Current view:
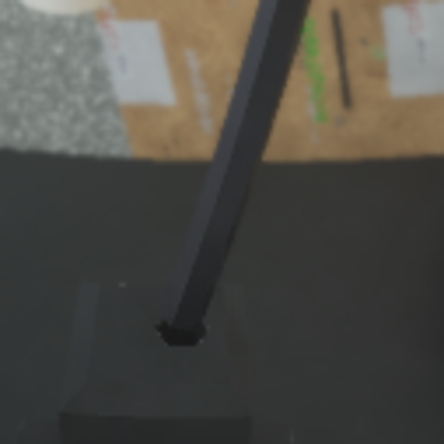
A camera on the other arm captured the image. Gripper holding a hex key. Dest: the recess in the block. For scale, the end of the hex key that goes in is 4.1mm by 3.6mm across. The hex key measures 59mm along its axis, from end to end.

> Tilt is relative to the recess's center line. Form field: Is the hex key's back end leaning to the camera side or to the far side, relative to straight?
The back end leans 6° to the far side.

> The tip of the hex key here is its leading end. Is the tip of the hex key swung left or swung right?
It's swung left.

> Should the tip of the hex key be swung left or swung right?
It should be swung right.
